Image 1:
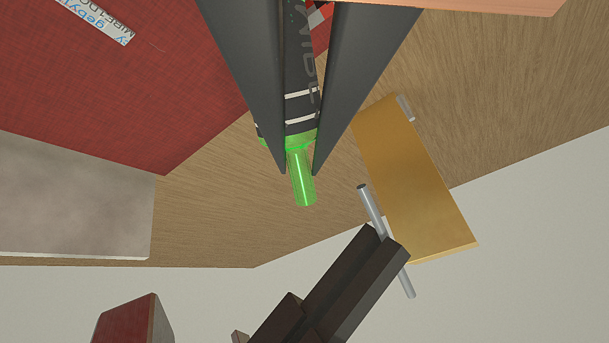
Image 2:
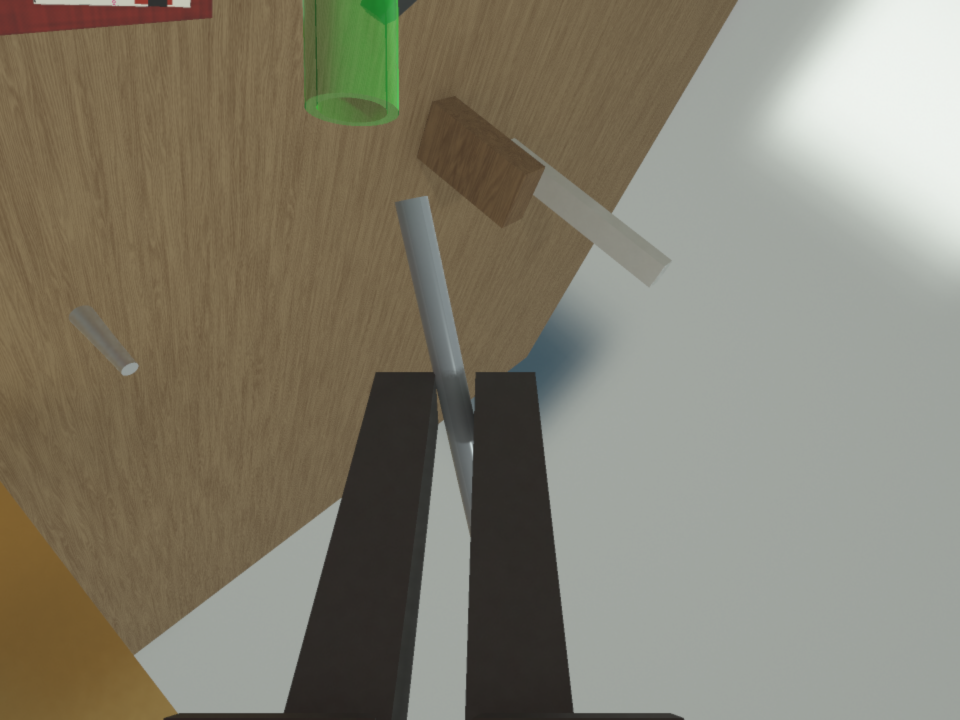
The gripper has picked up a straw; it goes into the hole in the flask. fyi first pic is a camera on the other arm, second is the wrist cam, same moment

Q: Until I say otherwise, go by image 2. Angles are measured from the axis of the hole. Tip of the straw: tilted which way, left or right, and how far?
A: 13° to the left
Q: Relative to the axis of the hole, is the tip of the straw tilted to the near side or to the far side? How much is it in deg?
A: Near side, 10°
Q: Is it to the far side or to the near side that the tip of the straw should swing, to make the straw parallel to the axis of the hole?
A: Far side
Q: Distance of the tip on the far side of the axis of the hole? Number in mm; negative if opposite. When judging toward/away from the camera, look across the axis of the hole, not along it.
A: 36.1
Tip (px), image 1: (361, 186)
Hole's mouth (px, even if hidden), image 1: (306, 200)
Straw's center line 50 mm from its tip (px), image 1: (389, 248)
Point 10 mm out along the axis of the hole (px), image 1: (309, 215)
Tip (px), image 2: (411, 199)
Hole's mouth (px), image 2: (352, 110)
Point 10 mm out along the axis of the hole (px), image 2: (353, 185)
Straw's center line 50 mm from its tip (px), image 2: (462, 433)
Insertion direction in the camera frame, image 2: [0.00, -1.00, -0.06]
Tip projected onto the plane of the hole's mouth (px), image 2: (410, 179)
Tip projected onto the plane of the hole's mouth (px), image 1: (360, 180)
